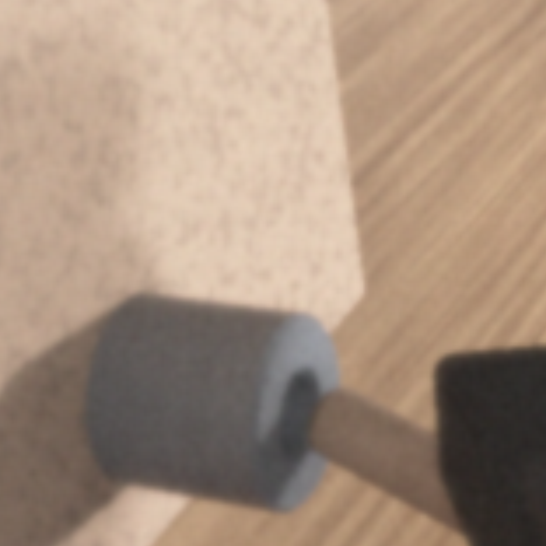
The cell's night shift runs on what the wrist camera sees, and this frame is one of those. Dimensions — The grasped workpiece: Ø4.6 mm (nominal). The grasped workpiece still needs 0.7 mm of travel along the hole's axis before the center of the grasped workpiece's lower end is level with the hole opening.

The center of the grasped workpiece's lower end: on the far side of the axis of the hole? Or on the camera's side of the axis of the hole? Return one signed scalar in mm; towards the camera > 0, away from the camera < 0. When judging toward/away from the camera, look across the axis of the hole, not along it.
-1.6
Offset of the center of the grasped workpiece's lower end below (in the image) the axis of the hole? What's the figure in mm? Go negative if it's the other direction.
-0.2
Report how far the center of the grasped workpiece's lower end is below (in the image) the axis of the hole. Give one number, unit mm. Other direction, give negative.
-0.2
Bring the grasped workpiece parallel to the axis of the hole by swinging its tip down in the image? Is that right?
yes
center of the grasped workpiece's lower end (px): (321, 414)
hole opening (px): (300, 413)
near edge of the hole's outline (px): (283, 410)
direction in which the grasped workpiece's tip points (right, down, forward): [-0.76, -0.37, 0.54]
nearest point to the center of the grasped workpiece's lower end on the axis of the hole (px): (310, 414)
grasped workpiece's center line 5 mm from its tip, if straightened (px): (395, 425)
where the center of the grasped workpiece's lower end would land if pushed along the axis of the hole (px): (311, 412)
